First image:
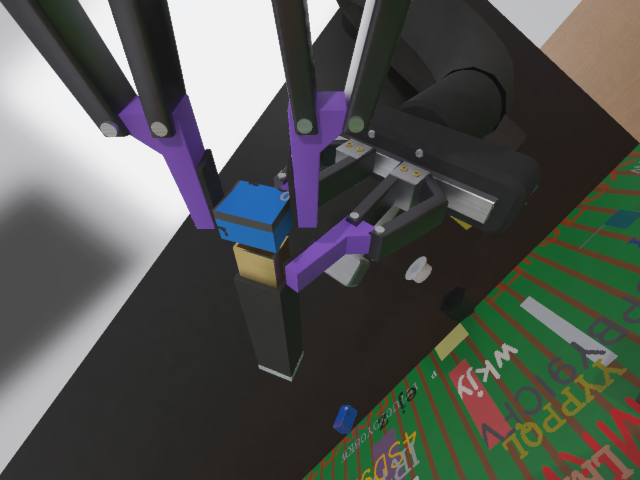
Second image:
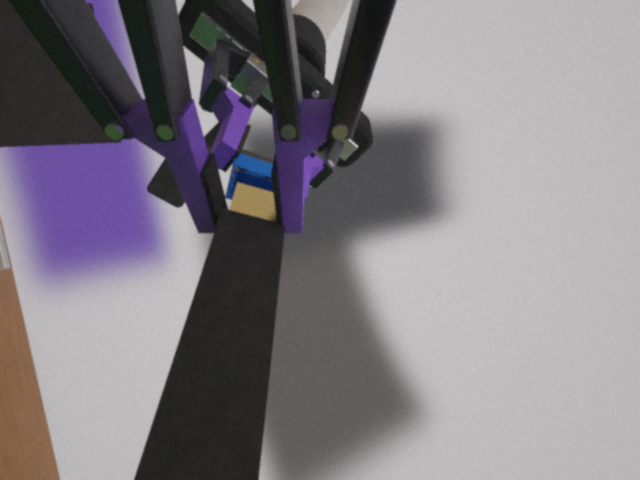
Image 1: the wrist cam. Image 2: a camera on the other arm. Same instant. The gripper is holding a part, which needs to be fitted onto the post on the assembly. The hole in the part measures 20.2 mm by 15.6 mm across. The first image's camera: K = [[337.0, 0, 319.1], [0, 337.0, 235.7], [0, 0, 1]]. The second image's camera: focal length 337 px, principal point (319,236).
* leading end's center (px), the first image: (259,229)
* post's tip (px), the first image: (261,241)
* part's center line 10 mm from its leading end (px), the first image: (256,211)
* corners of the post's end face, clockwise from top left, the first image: (249,225), (288,236), (273,260), (232,247)
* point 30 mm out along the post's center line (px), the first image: (251,186)
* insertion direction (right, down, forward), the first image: [-0.01, 0.70, 0.72]
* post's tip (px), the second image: (256,201)
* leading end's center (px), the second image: (254,190)
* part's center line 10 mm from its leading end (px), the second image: (257,178)
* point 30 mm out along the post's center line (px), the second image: (264,164)
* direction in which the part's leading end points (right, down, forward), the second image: [-0.03, 0.68, -0.73]
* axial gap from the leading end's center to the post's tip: 9.9 mm
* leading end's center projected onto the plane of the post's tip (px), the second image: (251,203)
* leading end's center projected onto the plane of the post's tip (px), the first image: (262,245)
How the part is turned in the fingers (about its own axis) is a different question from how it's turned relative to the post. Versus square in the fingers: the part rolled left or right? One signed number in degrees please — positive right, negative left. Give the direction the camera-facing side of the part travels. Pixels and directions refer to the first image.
-19.9
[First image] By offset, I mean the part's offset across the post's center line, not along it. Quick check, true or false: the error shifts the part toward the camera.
True
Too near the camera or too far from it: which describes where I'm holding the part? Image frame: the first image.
Too near the camera.
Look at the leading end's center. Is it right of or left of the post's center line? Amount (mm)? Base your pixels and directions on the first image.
0.4 mm right
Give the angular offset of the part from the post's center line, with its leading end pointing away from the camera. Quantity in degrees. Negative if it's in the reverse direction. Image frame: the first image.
-1.1
